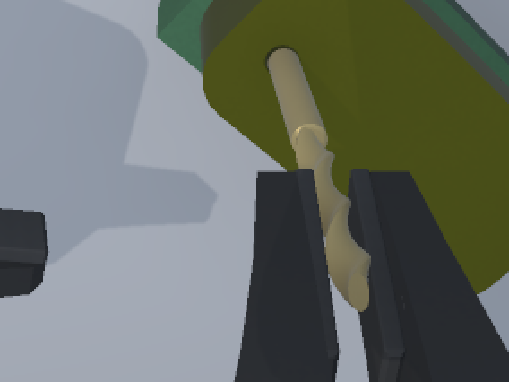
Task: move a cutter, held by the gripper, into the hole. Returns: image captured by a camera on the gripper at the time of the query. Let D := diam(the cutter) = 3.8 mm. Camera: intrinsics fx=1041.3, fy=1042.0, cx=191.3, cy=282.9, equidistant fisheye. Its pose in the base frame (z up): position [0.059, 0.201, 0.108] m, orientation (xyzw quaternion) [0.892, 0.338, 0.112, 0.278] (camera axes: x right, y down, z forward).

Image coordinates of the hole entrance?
(282, 61)
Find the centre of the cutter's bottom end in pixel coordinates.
(283, 62)
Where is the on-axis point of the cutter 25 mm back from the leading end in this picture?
(313, 151)
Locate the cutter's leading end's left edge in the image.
(268, 65)
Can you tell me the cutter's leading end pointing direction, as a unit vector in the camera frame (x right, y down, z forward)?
[-0.04, -0.55, 0.84]
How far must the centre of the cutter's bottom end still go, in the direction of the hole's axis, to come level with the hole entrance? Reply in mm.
0.2 mm
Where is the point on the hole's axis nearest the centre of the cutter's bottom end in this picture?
(282, 62)
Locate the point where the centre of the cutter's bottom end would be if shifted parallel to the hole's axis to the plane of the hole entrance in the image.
(283, 61)
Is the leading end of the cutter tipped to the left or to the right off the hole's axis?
Left
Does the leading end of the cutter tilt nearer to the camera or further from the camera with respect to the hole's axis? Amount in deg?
1.2° further
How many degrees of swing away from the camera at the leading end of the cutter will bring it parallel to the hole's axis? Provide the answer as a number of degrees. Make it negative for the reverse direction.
-1.2
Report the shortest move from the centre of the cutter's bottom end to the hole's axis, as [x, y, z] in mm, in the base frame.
[0.0, -0.1, 0.0]
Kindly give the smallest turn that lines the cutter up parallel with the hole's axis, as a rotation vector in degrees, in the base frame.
[2, 0, 0]
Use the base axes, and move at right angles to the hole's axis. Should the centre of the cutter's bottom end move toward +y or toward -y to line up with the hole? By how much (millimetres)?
0.1 mm -y
